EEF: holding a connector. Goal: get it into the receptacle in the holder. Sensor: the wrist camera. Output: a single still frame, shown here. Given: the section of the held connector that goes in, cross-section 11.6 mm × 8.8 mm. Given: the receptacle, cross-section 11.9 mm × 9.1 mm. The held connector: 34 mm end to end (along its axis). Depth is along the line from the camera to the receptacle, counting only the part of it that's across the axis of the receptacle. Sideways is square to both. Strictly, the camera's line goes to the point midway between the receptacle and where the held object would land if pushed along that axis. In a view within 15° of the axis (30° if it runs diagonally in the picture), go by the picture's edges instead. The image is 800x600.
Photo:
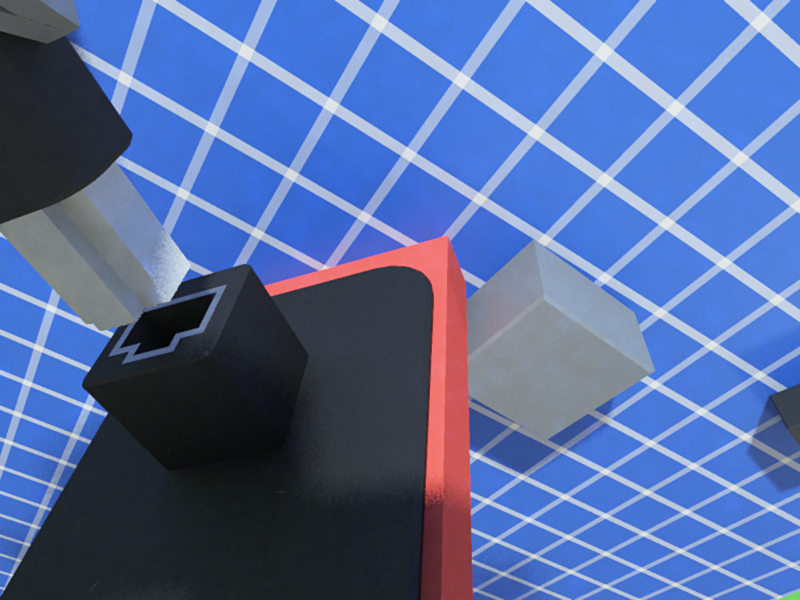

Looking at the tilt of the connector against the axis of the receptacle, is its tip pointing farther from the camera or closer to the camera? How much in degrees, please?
0 degrees
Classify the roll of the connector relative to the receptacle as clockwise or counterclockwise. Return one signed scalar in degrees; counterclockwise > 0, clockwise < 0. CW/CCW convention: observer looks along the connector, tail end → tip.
0
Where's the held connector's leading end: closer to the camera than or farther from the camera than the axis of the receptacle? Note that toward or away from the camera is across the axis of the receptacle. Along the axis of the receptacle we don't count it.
Closer
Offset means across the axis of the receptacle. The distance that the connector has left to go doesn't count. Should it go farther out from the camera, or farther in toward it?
Farther out from the camera, 3.5 mm.
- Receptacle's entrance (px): (168, 320)
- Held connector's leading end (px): (140, 295)
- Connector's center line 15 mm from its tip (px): (49, 185)
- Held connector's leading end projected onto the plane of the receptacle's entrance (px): (171, 333)
